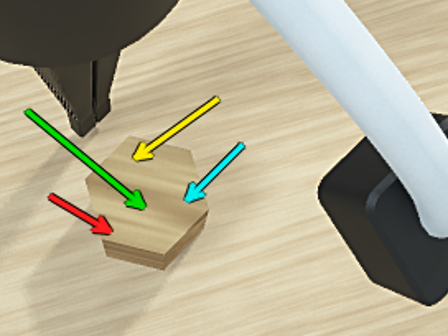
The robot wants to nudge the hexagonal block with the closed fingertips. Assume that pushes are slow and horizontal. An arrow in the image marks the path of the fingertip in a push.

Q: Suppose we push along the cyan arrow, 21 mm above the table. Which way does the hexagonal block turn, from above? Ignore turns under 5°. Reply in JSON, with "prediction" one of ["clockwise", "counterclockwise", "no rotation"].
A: {"prediction": "clockwise"}
